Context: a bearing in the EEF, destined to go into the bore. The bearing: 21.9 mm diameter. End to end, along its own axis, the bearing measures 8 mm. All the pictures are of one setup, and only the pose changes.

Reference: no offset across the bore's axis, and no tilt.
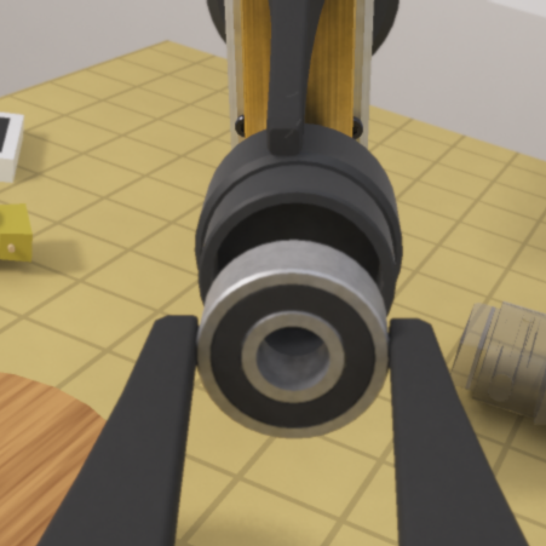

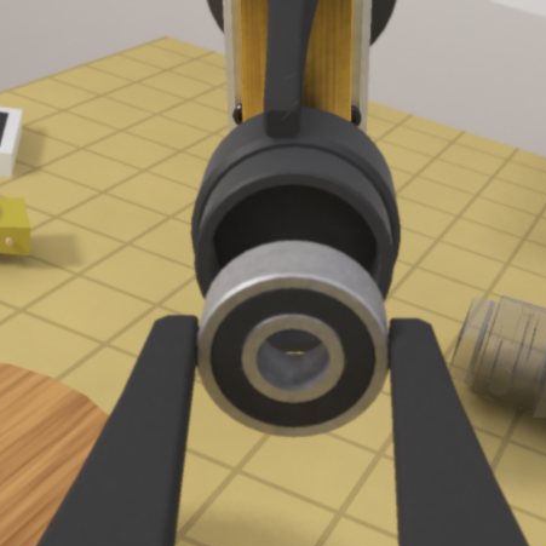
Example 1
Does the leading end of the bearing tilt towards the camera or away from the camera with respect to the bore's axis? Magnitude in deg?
3 deg towards
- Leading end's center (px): x=294, y=323
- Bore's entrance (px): x=294, y=266

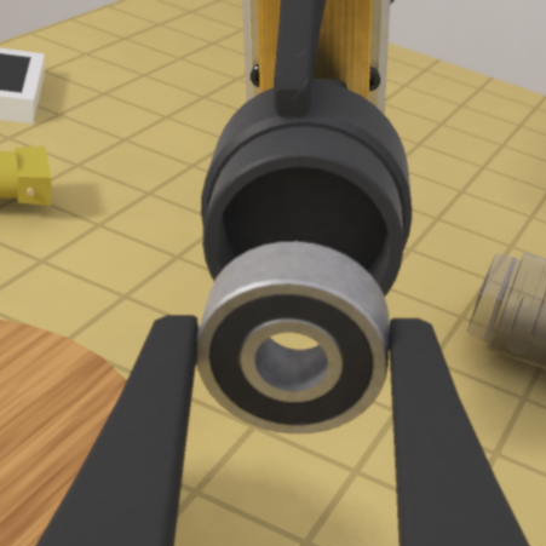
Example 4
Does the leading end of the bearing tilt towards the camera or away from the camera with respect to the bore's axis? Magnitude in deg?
5 deg towards
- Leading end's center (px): x=297, y=321
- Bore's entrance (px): x=303, y=248

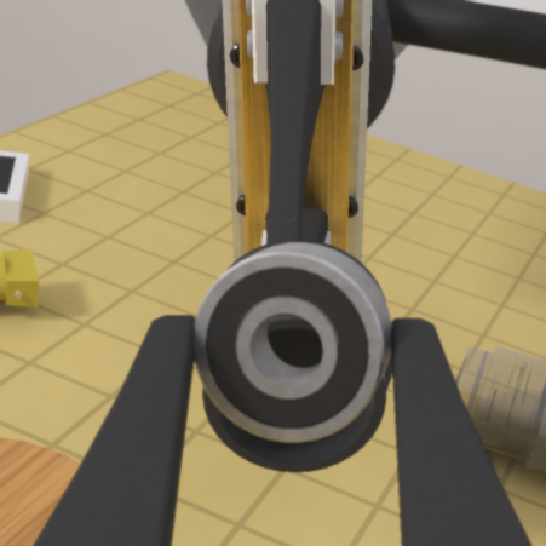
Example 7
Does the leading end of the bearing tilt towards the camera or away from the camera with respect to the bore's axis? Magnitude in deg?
15 deg away
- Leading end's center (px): x=301, y=334
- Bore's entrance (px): x=294, y=398

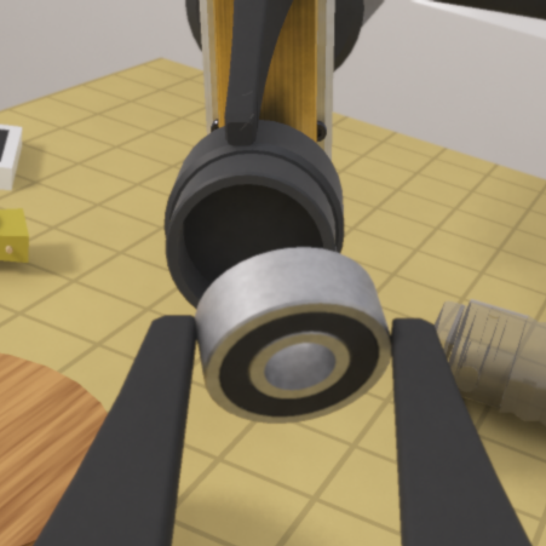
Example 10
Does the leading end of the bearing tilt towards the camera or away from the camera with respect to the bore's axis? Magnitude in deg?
21 deg towards
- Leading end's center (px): x=287, y=314
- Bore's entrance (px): x=250, y=254

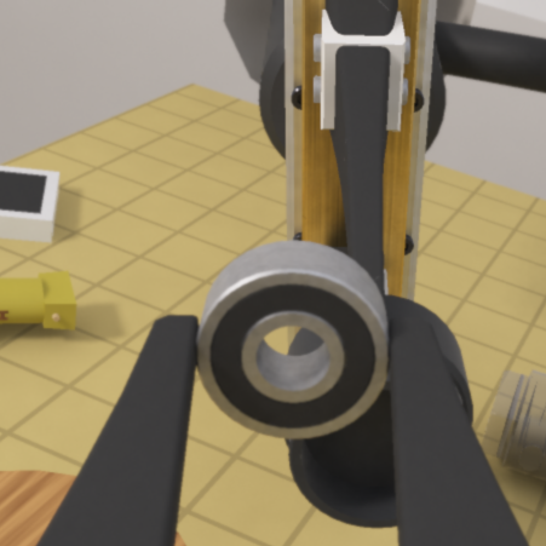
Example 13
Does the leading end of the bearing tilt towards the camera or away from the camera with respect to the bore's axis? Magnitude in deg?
0 deg
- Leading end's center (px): x=295, y=325
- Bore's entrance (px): x=380, y=457
